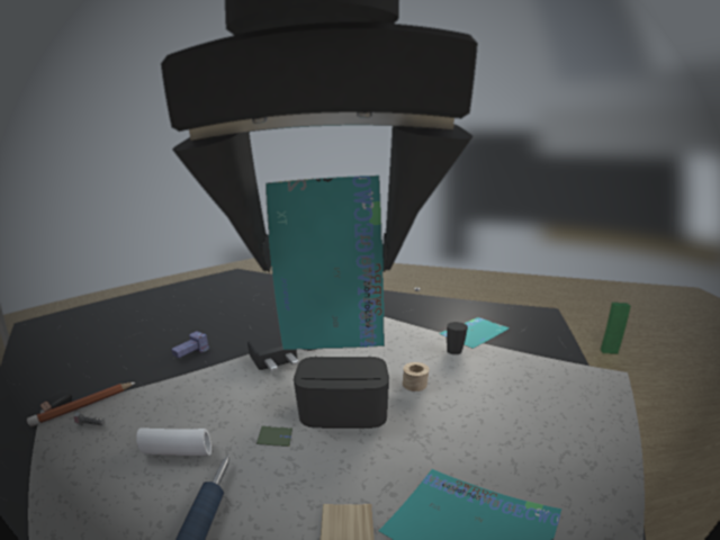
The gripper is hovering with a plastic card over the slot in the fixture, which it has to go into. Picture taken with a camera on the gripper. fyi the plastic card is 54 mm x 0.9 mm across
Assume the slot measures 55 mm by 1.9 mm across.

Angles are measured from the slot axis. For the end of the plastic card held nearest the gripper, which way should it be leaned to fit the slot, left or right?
right
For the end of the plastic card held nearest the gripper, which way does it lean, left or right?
left
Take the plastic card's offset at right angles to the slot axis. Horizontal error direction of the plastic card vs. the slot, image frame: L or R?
L
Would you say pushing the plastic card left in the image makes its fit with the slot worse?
Yes
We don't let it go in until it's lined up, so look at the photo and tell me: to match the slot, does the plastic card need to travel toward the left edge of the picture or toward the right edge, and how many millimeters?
Toward the right edge, 3.5 mm
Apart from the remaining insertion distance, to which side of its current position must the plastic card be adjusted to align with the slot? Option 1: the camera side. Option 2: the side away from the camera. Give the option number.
2
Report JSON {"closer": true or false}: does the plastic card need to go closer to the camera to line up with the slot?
{"closer": false}
